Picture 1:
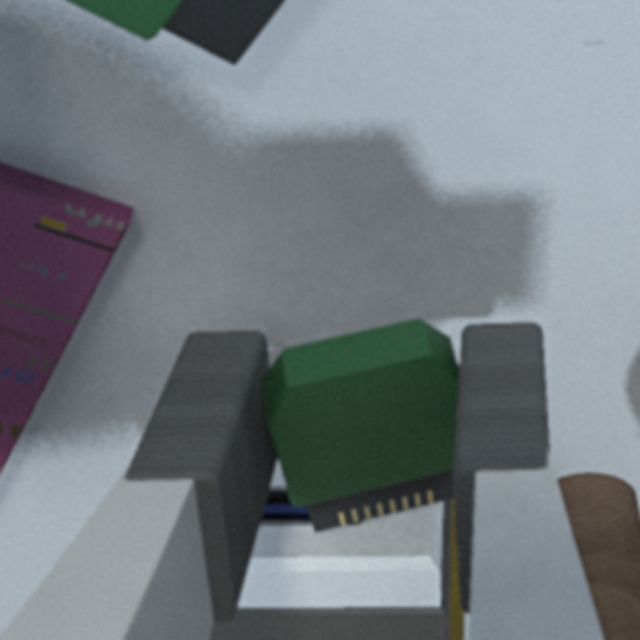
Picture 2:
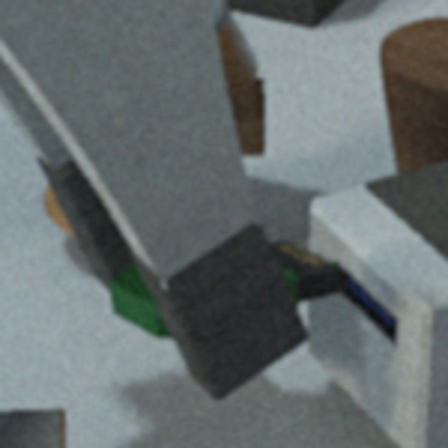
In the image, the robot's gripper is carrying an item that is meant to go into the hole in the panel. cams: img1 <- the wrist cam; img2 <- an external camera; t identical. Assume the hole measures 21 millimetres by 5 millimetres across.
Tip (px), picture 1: [384, 500]
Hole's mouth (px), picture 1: [286, 505]
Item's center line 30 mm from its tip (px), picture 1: [361, 380]
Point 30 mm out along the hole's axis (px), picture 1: [261, 377]
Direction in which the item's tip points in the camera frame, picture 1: [0.03, 0.70, 0.71]
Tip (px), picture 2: [315, 265]
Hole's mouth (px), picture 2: [366, 303]
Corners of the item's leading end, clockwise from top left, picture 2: [284, 238], [345, 266], [346, 292], [286, 263]
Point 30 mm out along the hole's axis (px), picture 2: [211, 346]
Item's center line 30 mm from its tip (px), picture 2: [165, 302]
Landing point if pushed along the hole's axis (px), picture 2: [326, 261]
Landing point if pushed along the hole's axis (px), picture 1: [385, 509]
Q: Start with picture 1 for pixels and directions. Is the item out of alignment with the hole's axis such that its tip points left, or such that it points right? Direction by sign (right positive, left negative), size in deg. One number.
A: 3
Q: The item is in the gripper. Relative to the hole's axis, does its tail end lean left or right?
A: Left
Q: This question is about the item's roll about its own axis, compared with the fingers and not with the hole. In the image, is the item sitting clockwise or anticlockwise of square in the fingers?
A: anticlockwise
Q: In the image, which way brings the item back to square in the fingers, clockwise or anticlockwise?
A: clockwise
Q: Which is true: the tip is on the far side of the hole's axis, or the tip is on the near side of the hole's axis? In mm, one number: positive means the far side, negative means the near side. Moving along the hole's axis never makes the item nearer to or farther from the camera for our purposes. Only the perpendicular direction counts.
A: -3.7
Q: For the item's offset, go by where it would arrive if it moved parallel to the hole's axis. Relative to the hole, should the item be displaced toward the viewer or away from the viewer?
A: Away from the viewer
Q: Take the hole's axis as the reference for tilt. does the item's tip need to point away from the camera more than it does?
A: no
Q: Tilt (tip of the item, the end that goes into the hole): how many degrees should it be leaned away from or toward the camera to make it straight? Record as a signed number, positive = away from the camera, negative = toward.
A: -2°
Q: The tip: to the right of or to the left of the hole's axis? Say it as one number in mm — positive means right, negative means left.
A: 13.6
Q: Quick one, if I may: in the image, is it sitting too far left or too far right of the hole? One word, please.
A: right
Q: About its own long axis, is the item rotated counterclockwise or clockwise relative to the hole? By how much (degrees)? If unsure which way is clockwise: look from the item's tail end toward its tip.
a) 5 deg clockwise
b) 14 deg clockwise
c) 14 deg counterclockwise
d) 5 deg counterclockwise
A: c
